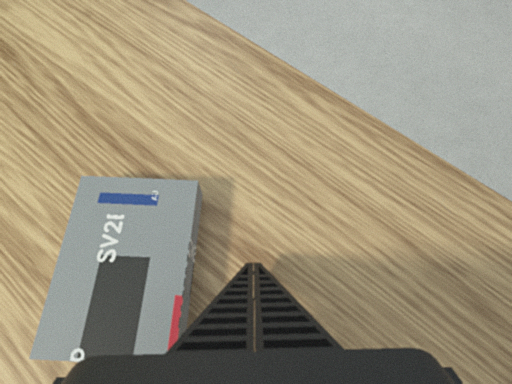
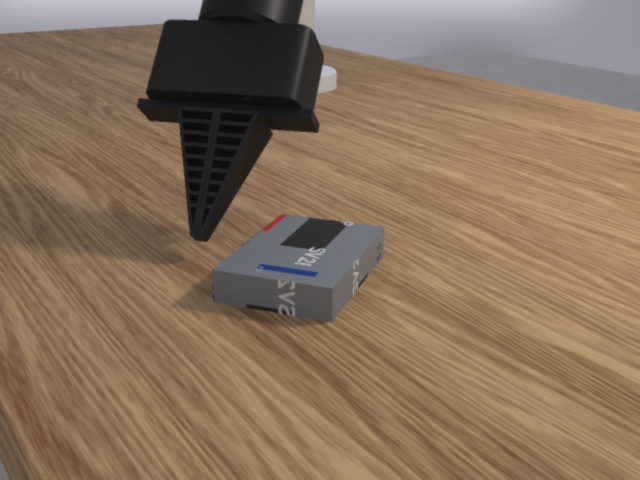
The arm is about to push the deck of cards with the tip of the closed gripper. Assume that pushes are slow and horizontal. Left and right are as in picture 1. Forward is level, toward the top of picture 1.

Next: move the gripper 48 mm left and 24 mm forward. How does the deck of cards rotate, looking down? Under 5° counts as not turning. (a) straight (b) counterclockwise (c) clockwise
b
